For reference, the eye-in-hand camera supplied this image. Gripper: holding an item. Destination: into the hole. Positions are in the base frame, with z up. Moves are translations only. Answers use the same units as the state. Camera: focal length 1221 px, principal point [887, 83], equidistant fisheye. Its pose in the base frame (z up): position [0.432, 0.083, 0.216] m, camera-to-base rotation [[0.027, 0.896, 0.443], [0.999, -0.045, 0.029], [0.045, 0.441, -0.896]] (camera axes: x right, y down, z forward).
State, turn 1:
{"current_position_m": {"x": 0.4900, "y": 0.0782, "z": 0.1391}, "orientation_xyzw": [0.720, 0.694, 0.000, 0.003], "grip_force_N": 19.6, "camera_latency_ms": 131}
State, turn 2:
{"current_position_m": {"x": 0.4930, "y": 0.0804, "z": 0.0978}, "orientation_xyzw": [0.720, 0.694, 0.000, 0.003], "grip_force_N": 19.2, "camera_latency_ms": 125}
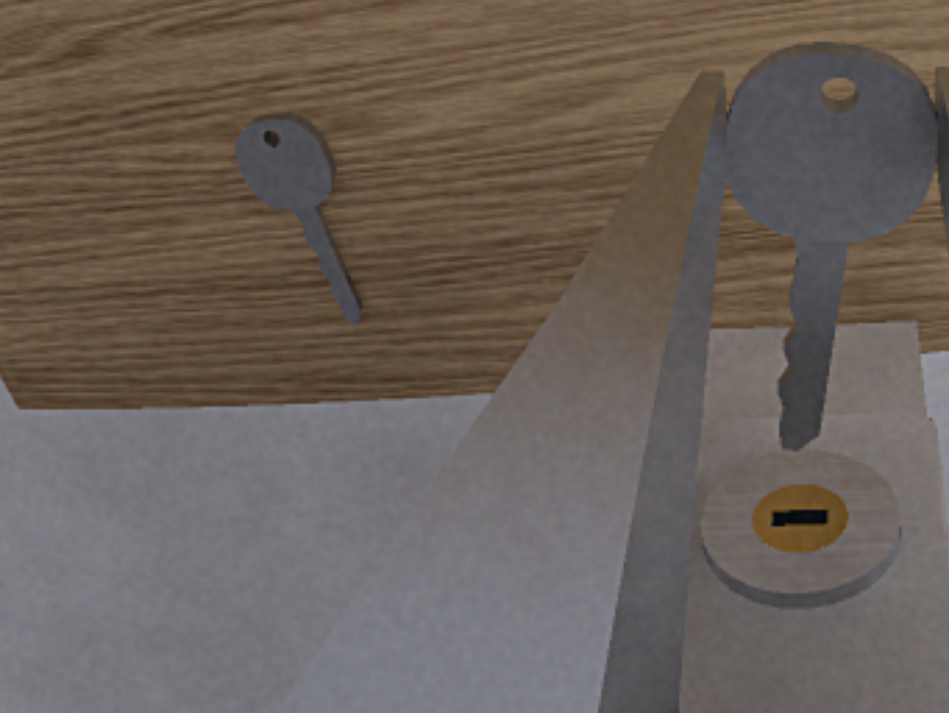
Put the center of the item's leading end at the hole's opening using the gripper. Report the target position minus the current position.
{"x": 0.0132, "y": 0.0003, "z": 0.0002}

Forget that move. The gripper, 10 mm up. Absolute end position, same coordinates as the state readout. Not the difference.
{"x": 0.4930, "y": 0.0804, "z": 0.1078}

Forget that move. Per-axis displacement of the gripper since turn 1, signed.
{"x": 0.0030, "y": 0.0022, "z": -0.0413}

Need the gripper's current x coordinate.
0.4930

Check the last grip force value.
19.2 N
